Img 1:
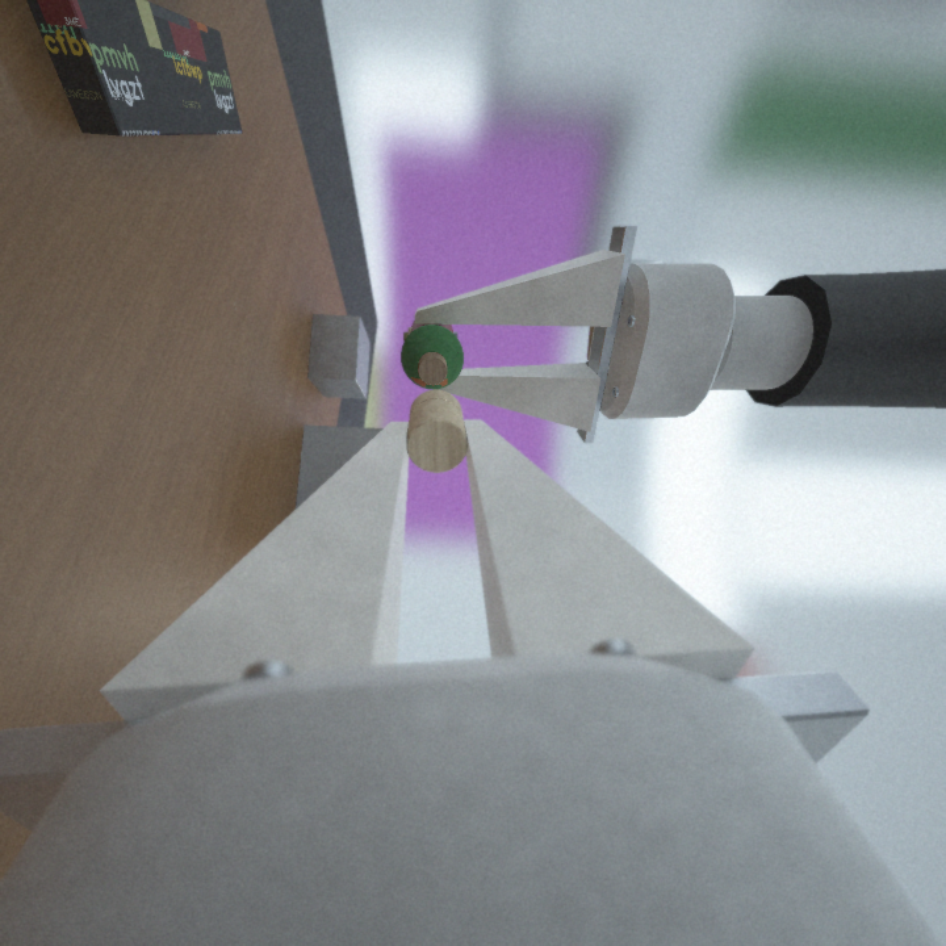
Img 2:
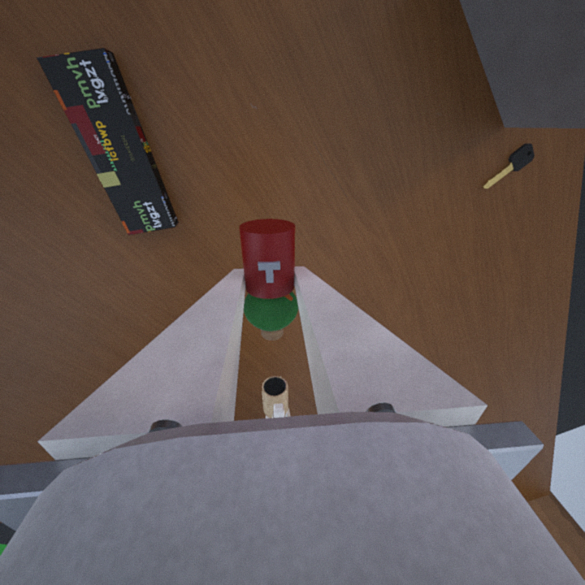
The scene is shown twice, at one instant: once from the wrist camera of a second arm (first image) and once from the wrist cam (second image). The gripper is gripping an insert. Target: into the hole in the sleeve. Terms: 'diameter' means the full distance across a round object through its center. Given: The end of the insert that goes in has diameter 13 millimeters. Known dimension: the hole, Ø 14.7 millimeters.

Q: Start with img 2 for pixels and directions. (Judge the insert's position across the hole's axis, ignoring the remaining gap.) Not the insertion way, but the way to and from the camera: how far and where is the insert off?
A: 0.8 mm too far from the camera
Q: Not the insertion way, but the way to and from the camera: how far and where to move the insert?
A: 0.8 mm closer to the camera
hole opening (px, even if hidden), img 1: (436, 414)
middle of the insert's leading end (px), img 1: (432, 371)
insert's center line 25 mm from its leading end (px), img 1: (432, 354)
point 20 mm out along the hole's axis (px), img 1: (435, 392)
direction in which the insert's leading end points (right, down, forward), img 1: [0.07, 0.55, -0.83]
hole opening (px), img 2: (274, 386)
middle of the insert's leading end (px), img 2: (272, 333)
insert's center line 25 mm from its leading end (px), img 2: (270, 297)
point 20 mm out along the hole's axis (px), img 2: (273, 365)
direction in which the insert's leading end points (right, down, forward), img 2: [0.00, 0.85, 0.52]
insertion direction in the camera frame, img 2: [0.00, 0.85, 0.52]
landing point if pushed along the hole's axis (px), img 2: (274, 385)
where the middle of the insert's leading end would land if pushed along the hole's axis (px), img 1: (433, 414)
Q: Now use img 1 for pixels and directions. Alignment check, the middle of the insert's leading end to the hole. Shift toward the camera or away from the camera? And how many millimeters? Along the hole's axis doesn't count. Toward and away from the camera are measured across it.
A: 0.0 mm
